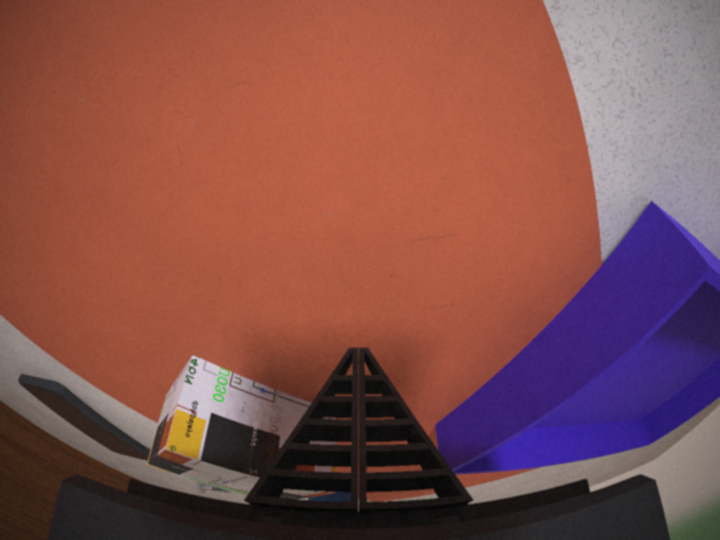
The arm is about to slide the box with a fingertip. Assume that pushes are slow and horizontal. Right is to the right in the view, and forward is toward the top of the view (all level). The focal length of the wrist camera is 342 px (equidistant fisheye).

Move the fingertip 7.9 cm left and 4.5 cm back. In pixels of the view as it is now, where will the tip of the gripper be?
[190, 398]

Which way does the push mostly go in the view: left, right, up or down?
left

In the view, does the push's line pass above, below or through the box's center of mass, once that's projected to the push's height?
Above it

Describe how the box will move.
It slides, and turns counterclockwise by about 35° (seen from above).

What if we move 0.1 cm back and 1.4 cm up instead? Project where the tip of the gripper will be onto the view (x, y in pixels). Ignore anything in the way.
[358, 392]

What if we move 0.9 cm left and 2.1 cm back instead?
[334, 382]
